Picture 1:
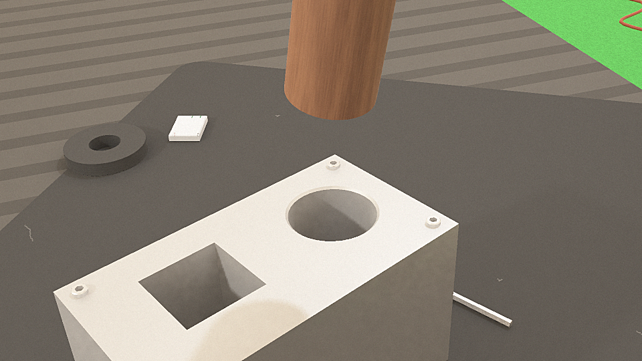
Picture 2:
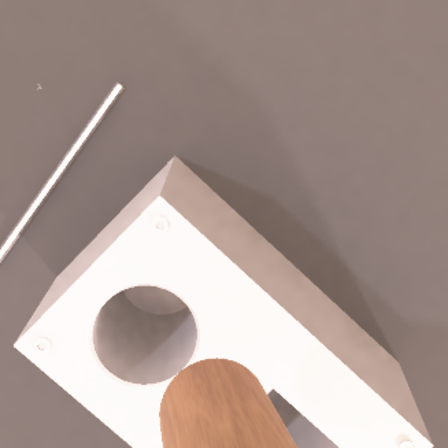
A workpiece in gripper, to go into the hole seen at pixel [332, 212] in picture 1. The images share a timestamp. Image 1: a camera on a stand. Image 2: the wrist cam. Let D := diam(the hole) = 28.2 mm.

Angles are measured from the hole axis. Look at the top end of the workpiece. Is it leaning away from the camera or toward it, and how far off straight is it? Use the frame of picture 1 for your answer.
Toward the camera, 8 degrees

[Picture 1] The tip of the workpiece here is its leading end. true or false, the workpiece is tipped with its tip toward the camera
false

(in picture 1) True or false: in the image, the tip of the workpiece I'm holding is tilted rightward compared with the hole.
False

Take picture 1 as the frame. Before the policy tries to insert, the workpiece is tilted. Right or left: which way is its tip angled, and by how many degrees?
Left, 9 degrees

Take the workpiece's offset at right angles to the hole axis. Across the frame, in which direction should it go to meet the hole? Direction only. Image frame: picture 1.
left

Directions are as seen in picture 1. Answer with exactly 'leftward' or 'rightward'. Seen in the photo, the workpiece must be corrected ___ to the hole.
leftward

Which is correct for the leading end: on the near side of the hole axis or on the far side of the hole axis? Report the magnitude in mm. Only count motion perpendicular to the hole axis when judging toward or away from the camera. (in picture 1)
near side, 20.3 mm

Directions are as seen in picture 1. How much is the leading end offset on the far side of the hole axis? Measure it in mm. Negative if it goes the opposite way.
-20.3

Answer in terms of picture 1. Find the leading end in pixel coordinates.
[330, 91]

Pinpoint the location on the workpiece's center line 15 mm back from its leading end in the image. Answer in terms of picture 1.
[338, 40]

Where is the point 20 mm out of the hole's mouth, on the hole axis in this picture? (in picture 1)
[330, 157]

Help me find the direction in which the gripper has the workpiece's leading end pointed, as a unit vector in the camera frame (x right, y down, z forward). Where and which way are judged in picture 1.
[-0.11, 0.75, 0.65]

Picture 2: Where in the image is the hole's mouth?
[144, 336]

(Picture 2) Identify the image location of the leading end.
[214, 412]

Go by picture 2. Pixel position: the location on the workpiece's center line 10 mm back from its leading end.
[218, 426]

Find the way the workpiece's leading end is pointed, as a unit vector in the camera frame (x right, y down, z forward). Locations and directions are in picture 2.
[-0.20, 0.02, 0.98]

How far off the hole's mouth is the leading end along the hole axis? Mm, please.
52.0 mm

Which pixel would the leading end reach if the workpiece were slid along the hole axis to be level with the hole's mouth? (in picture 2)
[219, 325]

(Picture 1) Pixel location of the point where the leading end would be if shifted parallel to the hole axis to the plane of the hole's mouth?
[335, 252]
